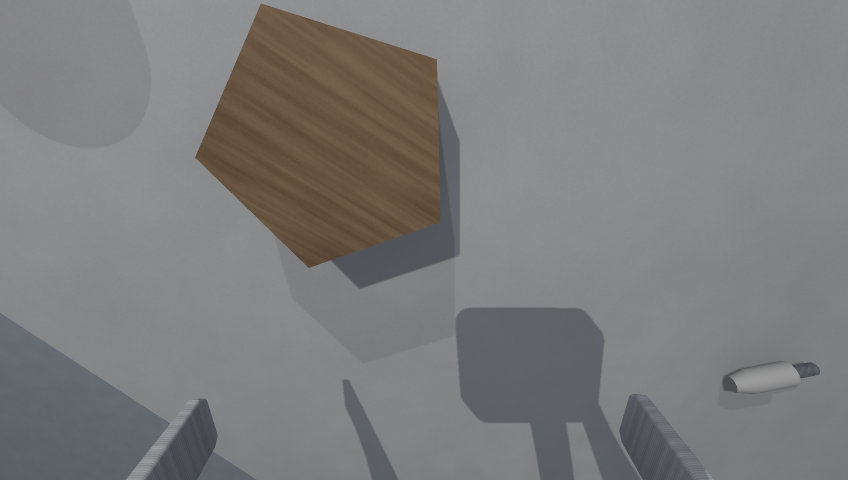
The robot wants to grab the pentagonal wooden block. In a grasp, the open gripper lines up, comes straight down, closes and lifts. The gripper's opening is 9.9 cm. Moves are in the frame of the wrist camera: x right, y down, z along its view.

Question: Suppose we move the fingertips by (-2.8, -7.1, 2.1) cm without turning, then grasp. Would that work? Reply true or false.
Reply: true

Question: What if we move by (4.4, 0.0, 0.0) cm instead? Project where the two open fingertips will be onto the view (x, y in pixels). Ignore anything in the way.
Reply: (395, 418) and (804, 413)

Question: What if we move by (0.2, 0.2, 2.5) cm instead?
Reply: (264, 385) and (586, 382)

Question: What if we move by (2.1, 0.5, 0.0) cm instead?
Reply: (302, 440) and (712, 435)
